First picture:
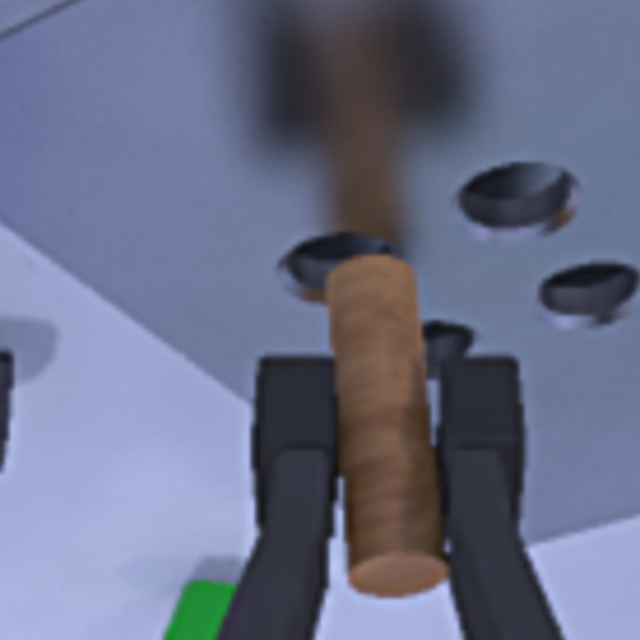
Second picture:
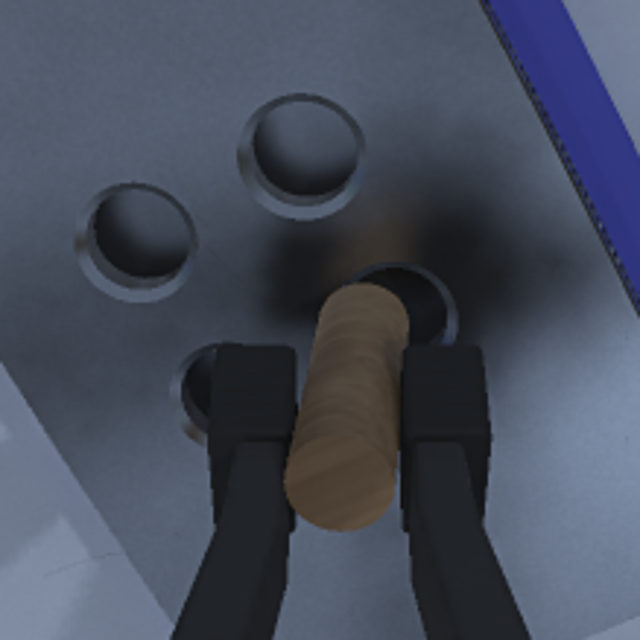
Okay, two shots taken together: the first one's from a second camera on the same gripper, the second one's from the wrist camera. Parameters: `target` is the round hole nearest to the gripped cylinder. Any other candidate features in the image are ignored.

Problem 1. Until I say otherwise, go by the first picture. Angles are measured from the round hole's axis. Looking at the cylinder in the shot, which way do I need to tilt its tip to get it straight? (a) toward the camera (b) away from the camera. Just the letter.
a
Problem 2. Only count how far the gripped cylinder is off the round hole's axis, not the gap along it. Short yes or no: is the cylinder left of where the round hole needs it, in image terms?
No
